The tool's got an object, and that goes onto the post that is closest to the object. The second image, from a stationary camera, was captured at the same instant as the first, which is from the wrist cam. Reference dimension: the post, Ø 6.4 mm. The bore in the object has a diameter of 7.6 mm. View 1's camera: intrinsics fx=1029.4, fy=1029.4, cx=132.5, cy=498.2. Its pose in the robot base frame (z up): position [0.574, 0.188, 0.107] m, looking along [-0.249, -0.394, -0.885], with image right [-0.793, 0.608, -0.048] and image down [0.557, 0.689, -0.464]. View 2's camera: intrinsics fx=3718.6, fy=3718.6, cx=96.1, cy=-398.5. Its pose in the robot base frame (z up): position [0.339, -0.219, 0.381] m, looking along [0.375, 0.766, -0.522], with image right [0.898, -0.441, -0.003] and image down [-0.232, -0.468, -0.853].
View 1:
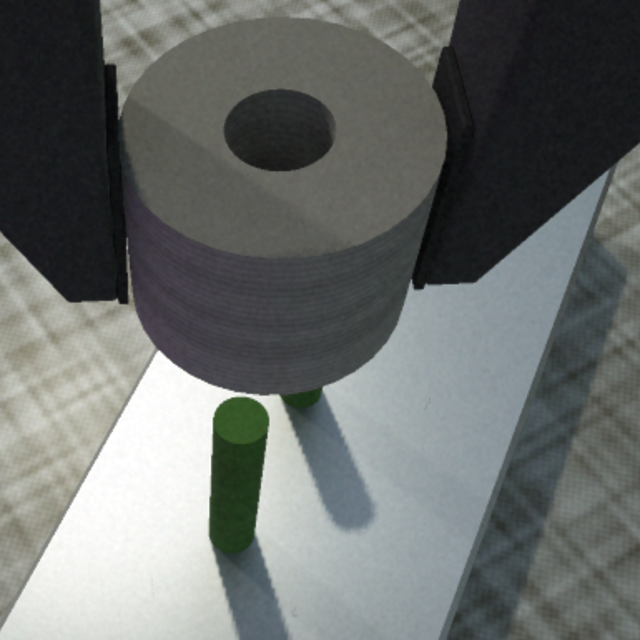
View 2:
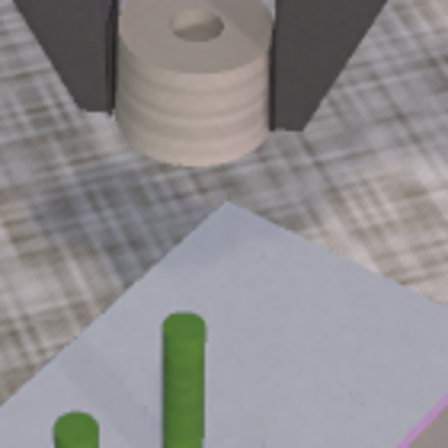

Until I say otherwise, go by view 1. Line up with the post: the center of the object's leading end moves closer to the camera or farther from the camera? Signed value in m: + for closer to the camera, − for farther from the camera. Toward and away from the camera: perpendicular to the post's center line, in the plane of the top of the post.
-0.007
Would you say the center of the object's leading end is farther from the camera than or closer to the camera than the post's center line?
closer
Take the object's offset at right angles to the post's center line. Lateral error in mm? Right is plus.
1 mm
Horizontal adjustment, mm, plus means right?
-1 mm
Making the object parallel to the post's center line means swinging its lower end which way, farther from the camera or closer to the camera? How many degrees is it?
closer, 1 degree
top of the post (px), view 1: (241, 419)
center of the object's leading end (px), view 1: (267, 282)
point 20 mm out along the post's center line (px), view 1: (250, 310)
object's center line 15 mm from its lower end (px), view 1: (278, 146)
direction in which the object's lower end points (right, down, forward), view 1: [0.06, 0.44, 0.89]
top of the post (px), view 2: (183, 326)
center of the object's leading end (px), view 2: (193, 118)
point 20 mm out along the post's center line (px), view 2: (185, 221)
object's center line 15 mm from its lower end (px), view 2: (196, 34)
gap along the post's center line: 0.033 m
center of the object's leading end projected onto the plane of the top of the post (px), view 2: (190, 292)
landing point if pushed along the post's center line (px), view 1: (247, 475)
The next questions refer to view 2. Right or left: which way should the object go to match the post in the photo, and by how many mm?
Left, 1 mm
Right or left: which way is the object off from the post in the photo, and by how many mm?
Right, 1 mm
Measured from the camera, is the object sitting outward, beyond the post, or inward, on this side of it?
Outward
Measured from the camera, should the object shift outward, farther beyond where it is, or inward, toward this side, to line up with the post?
Inward
